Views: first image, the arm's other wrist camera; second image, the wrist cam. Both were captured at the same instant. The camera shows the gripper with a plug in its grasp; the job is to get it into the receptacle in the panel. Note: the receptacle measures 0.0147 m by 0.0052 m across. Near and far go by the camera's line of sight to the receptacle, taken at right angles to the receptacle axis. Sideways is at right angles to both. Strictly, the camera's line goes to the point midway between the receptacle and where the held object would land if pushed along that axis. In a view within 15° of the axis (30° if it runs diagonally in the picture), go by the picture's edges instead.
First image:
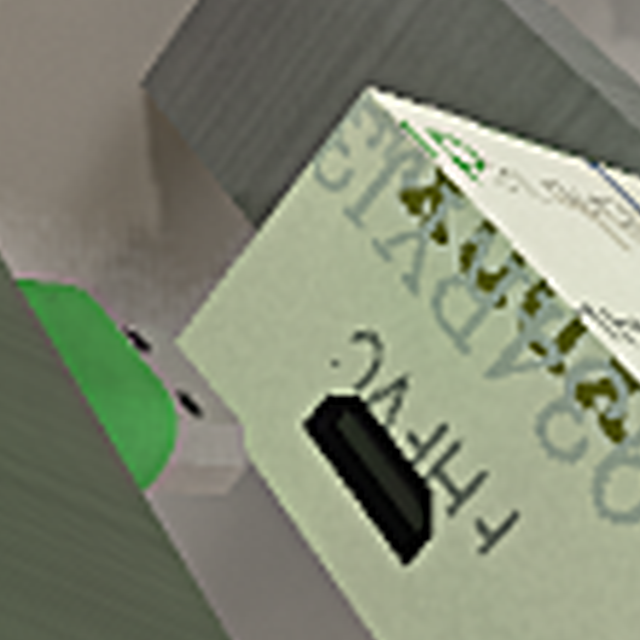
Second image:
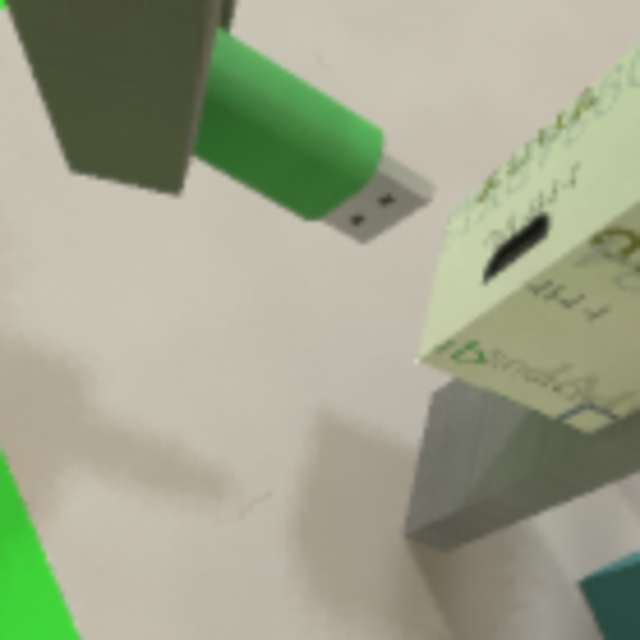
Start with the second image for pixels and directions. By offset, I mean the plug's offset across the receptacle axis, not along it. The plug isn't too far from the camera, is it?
Yes, it is.

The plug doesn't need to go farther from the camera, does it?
No, it doesn't.

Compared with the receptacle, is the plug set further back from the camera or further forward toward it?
Further back

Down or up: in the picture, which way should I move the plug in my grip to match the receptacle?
up

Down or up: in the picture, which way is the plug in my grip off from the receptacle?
down

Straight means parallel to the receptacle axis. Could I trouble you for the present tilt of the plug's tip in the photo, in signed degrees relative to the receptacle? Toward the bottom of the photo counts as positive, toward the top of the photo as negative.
+5°

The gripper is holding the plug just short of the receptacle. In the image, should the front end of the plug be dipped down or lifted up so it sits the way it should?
up

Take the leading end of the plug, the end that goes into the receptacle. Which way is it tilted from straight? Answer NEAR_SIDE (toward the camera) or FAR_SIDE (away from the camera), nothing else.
FAR_SIDE
